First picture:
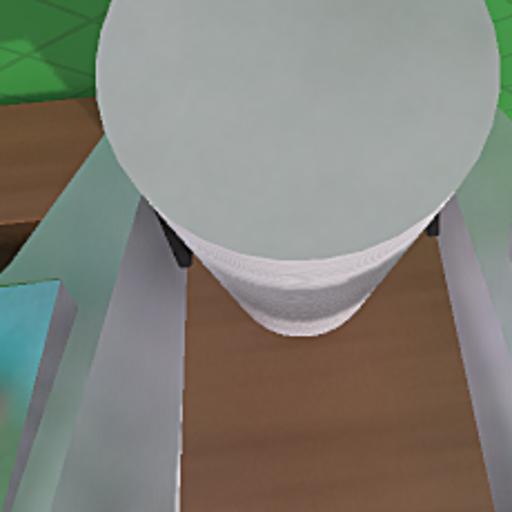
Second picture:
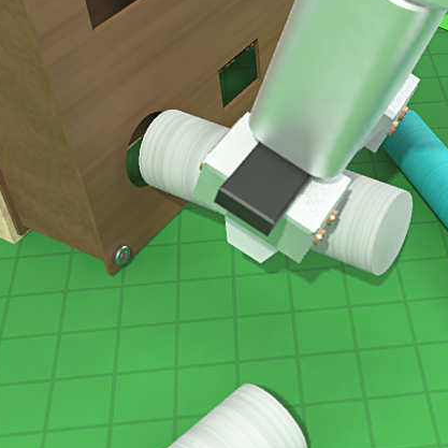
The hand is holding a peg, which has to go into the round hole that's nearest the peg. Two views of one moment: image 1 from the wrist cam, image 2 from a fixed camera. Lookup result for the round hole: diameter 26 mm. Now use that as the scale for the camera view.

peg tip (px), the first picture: (301, 251)
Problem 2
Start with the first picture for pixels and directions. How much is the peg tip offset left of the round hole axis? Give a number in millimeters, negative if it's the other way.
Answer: -0.2
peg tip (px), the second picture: (165, 148)
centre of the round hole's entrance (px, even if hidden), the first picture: (300, 239)
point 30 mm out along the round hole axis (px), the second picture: (228, 178)
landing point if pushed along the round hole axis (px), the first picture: (301, 256)
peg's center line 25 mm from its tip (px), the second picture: (229, 172)
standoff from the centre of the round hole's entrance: 5.8 mm
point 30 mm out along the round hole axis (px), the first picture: (298, 202)
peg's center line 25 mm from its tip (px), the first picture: (301, 221)
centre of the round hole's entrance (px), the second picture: (152, 150)
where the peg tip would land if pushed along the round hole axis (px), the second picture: (151, 143)
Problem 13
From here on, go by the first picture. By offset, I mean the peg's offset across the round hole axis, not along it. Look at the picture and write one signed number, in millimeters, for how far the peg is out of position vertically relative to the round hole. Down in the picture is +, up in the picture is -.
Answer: +2.8 mm
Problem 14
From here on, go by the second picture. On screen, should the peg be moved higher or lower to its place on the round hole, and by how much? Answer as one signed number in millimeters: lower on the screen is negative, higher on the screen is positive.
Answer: -2.0 mm
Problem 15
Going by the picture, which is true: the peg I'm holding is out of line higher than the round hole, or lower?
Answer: higher
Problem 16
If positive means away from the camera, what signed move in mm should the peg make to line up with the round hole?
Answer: +1.9 mm
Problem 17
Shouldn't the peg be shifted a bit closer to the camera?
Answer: No
